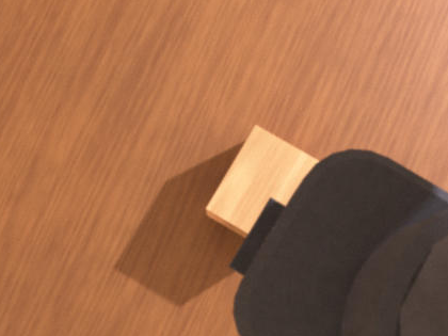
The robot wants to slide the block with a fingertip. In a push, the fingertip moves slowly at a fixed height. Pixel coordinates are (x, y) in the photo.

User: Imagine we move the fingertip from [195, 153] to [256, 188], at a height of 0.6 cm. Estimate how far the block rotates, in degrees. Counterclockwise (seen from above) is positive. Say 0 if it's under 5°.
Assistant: 0
